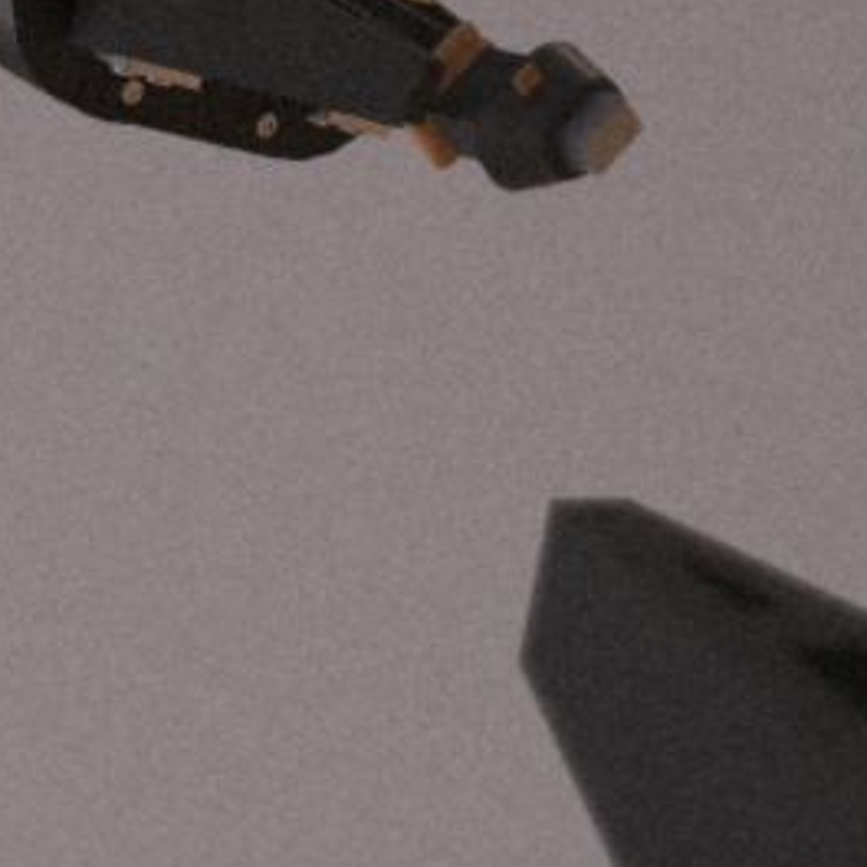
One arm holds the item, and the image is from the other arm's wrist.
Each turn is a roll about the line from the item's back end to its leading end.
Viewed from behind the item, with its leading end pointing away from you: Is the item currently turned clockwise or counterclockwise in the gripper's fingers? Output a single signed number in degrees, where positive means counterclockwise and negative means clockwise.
31

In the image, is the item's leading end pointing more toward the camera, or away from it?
toward

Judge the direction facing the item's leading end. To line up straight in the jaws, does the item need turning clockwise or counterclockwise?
counterclockwise

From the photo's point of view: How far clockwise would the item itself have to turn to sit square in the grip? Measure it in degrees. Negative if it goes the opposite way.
-31

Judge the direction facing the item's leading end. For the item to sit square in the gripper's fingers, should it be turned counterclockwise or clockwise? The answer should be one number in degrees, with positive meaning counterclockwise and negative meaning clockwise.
31
